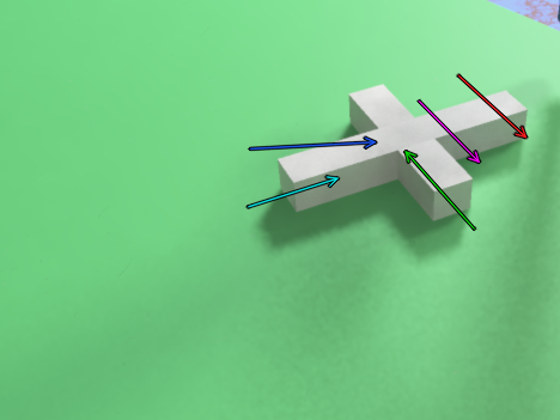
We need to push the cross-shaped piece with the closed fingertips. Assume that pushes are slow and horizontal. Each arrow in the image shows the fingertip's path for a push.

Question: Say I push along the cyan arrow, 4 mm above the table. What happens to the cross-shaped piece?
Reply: It slides along with almost no turn.
